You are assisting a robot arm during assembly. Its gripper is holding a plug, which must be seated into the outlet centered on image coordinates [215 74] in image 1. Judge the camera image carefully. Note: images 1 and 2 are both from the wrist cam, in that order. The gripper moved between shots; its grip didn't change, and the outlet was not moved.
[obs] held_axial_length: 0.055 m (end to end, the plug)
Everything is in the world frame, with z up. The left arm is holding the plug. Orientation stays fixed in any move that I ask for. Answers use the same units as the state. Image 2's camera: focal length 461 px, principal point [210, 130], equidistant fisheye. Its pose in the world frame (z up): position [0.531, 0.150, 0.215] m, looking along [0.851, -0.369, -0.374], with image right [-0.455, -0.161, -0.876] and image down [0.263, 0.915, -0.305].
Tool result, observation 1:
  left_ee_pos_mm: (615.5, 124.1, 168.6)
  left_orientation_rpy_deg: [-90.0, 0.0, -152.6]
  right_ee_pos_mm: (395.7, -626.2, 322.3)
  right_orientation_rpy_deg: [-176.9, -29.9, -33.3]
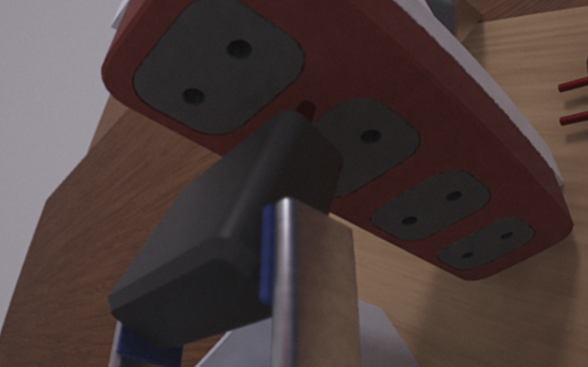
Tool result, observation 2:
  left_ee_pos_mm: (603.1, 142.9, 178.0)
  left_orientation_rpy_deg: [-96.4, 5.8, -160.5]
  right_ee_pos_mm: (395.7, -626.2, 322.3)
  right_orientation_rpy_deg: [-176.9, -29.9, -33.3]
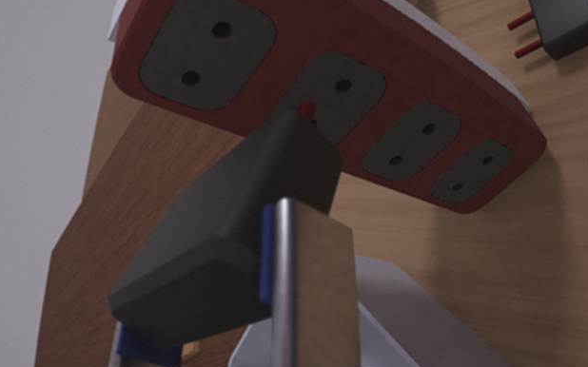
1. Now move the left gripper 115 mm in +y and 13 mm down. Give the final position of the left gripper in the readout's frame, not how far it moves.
(603.1, 257.9, 165.0)
